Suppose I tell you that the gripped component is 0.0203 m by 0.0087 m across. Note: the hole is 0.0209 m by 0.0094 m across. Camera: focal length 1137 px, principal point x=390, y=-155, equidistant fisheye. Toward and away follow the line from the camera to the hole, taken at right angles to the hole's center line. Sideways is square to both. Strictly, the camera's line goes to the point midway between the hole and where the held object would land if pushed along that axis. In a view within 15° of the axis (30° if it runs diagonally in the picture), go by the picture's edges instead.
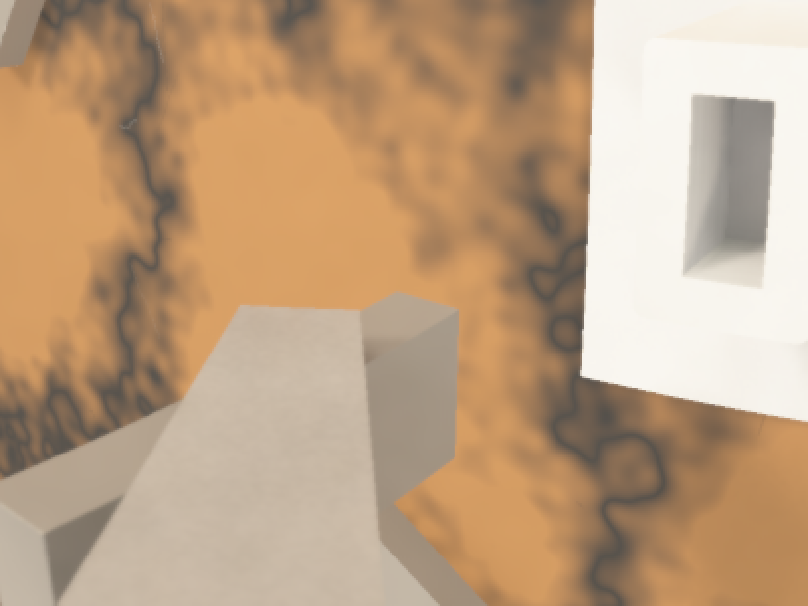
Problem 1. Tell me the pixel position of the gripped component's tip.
x=427, y=375
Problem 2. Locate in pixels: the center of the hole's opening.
x=728, y=192
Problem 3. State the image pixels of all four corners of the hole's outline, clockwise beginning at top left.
x=691, y=93, x=775, y=100, x=762, y=289, x=682, y=277
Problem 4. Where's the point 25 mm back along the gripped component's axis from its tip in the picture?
x=287, y=461
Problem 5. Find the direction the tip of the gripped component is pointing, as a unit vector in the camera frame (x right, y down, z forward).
[0.60, -0.02, 0.80]
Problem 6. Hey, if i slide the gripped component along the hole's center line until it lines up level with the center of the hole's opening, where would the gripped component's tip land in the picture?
x=464, y=351
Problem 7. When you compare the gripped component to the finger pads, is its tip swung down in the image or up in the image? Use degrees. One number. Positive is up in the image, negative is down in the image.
1
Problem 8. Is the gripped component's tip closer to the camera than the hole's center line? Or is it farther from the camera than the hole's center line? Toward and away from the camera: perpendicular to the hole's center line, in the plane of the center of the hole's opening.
farther
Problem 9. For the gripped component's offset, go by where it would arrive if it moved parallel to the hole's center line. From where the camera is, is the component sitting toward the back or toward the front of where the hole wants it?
back
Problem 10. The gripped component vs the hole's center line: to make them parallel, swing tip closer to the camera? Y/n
no
